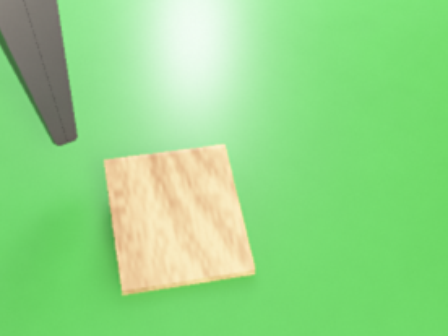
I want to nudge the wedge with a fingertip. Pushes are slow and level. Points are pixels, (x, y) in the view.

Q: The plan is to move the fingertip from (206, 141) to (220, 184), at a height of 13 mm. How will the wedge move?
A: It slides, and turns clockwise by about 20° (seen from above).
